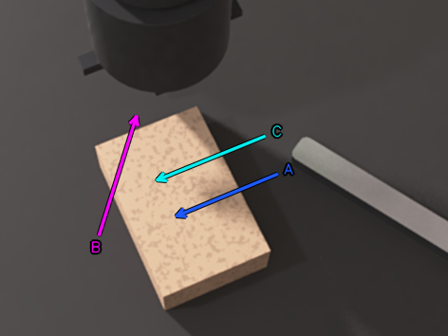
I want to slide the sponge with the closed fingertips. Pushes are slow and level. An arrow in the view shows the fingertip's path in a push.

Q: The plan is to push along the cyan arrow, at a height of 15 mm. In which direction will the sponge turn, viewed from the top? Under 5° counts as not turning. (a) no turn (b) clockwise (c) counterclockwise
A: c
